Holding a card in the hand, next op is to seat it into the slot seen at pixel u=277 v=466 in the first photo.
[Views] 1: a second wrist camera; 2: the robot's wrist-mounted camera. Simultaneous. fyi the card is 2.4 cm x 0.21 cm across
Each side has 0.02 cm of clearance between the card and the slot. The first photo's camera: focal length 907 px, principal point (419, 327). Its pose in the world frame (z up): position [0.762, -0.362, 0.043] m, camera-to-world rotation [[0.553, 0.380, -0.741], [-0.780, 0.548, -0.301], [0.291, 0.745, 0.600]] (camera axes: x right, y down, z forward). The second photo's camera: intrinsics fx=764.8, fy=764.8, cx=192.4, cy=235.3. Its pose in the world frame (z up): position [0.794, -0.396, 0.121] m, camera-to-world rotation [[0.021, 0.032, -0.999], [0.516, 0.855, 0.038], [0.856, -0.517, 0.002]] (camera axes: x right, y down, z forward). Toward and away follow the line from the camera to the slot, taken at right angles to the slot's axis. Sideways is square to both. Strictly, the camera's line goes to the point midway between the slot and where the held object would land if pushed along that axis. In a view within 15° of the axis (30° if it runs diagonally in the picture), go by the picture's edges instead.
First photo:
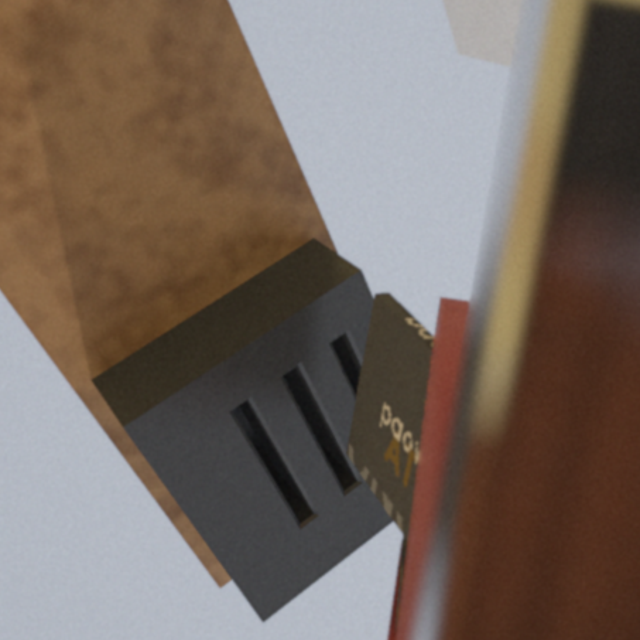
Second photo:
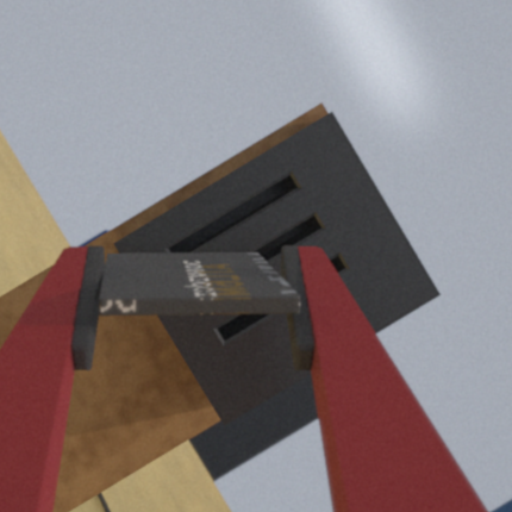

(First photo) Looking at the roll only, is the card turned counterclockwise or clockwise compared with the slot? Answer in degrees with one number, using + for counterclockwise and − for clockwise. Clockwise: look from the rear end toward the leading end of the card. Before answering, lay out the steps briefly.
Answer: Across its leading end, its midline runs from (359, 375) to (373, 374)
Matched to the slot, that would run from (359, 379) to (373, 371)
So it's rolled about 31° clockwise
Answer: -31
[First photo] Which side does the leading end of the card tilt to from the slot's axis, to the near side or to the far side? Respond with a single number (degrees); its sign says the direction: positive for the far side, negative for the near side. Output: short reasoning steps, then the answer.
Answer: If it were straight, the card would be seen about 41° from end-on
It's seen about 39° from end-on
Its rear end leans 41 - 39 = 2° to the near side, so its leading end points to the far side
Answer: 2
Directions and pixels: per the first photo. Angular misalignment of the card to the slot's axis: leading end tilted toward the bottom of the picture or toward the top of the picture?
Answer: Up
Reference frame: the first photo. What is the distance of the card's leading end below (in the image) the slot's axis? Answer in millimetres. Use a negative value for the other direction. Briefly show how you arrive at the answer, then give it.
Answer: Leading end at (366, 375), slot at (277, 466)
Gap along the axis ≈ 8.0 mm
Pushed straight in, it lands at (337, 350)
Its miss has a component of 124.9 px toward the top of the picture
Scale that way ≈ 7.26 px/mm
Offset = 124.9 / 7.26 = 17.2 mm
Answer: -17.2
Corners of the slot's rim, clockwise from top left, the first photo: (233, 411), (249, 400), (315, 515), (301, 525)
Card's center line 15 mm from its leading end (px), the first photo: (417, 436)
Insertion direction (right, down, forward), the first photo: [-0.55, -0.38, 0.74]
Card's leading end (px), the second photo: (182, 259)
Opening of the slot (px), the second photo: (281, 298)
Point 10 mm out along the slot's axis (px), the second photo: (290, 306)
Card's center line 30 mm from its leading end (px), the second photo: (199, 302)
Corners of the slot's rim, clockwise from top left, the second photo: (216, 329), (338, 255), (346, 268), (224, 342)
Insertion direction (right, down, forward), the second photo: [-0.02, -0.03, 1.00]
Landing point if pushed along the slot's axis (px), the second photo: (182, 256)
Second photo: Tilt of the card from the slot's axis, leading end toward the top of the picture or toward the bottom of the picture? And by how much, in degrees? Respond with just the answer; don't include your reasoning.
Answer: Up, 7°
